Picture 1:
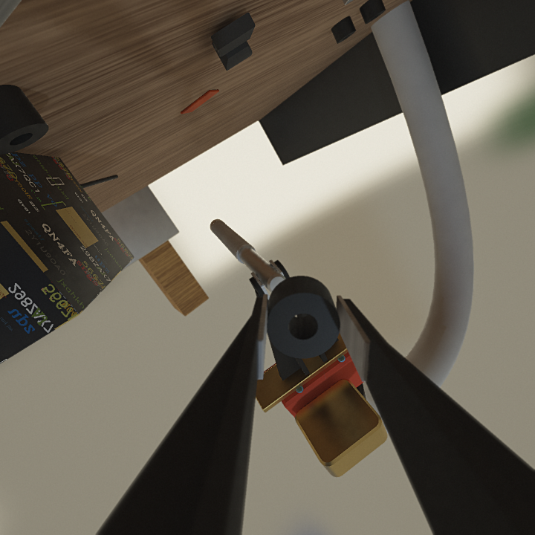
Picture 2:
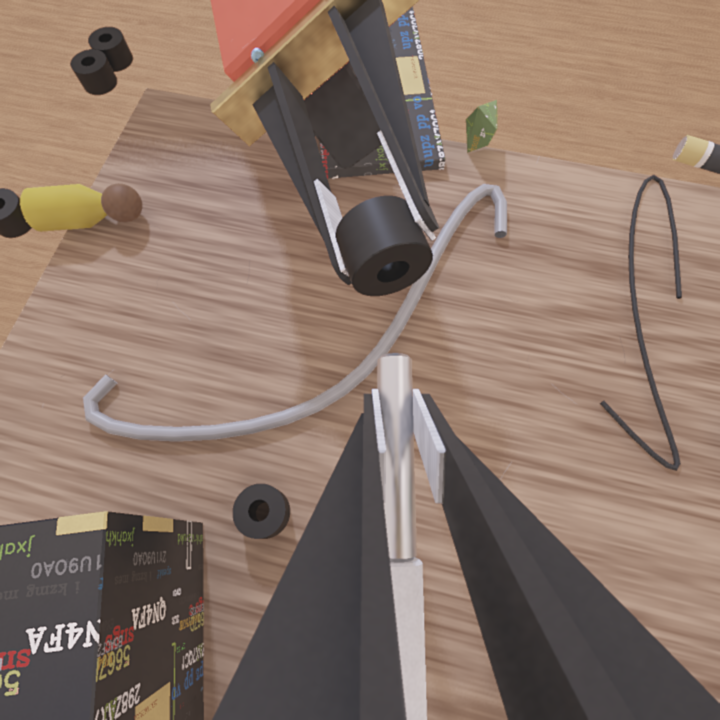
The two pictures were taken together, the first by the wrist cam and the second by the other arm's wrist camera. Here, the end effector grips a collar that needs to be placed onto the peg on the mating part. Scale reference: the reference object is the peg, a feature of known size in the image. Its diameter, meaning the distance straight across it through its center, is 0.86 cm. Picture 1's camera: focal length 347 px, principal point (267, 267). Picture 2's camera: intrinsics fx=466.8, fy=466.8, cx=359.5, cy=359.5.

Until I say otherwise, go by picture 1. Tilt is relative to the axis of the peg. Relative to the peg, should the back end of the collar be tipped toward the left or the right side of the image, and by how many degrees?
Toward the right side, 20 degrees
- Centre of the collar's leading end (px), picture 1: (300, 305)
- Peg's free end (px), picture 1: (277, 284)
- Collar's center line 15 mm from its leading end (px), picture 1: (303, 325)
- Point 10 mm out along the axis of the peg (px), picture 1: (286, 293)
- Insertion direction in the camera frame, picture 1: [-0.32, -0.29, 0.90]
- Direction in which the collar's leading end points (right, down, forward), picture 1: [0.03, -0.31, 0.95]
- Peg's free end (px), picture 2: (394, 356)
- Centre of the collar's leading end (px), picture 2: (393, 271)
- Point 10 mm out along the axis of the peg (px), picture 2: (393, 318)
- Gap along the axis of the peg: 22.9 mm
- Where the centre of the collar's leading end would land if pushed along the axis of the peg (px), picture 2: (394, 356)
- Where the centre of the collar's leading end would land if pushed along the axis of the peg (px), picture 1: (277, 283)
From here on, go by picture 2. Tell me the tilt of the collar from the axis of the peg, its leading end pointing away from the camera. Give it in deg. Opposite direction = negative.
-9
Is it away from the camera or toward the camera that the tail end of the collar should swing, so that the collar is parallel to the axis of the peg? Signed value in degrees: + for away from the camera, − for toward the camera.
-9
